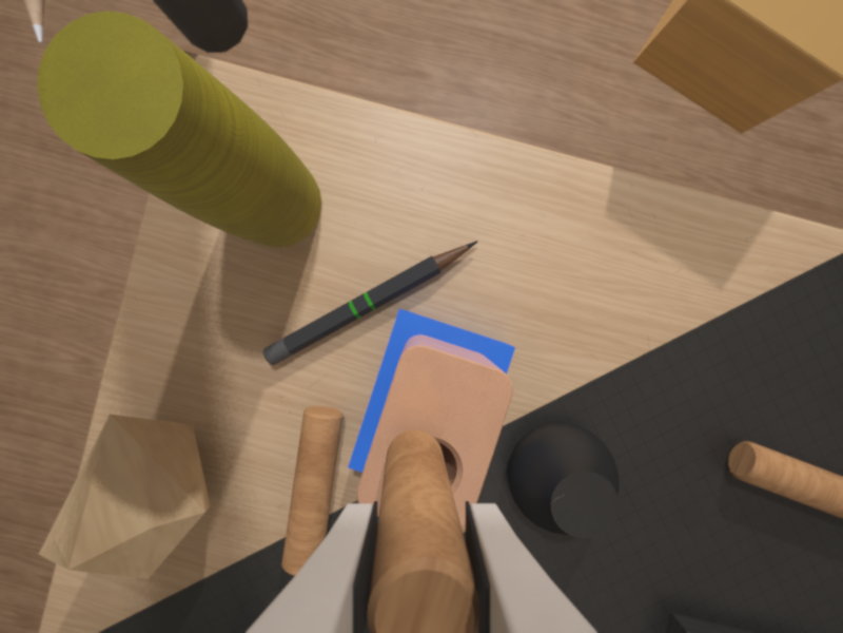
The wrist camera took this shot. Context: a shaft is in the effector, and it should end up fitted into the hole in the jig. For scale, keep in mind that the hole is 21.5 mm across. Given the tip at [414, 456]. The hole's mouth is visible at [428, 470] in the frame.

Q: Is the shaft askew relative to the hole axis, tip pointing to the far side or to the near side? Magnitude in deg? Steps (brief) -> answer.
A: Tip at [414, 456]
50 mm back along its center line: [418, 524]
If it were straight, that would be at [411, 525]
The difference has a component of 0.6 px to the near side
At about 3.91 px/mm, that's 0.6 / 3.91 = 0.2 mm
Its back end leans asin(0.2 / 50) = 0° that way
Final answer: 0°

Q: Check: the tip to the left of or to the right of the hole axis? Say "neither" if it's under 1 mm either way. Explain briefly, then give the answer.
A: Tip at [414, 456], hole at [428, 470]
Gap along the axis ≈ 2.5 mm
Pushed straight in, it lands at [414, 454]
Its miss has a component of 14.3 px left
Scale that way ≈ 2.69 px/mm
Offset = 14.3 / 2.69 = 5.3 mm
Final answer: Left

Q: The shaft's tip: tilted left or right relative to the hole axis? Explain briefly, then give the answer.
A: Tip at [414, 456]
50 mm back along its center line: [418, 524]
If it were straight, that would be at [411, 525]
The difference has a component of 7.6 px right
At about 3.96 px/mm, that's 7.6 / 3.96 = 1.9 mm
Its back end leans asin(1.9 / 50) = 2° that way, so its tip points left
Final answer: Left

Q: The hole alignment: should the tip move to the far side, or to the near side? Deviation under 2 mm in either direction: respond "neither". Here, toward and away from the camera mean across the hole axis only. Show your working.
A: Tip at [414, 456], hole at [428, 470]
Gap along the axis ≈ 2.5 mm
Pushed straight in, it lands at [414, 454]
Its miss has a component of 16.3 px to the near side
Scale that way ≈ 2.67 px/mm
Offset = 16.3 / 2.67 = 6.1 mm
Final answer: Far side

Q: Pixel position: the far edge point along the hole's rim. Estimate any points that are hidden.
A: [428, 499]

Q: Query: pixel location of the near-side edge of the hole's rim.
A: [428, 442]

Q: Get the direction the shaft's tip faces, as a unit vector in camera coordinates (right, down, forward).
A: [-0.04, -0.02, 1.00]

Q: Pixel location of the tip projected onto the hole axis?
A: [428, 473]
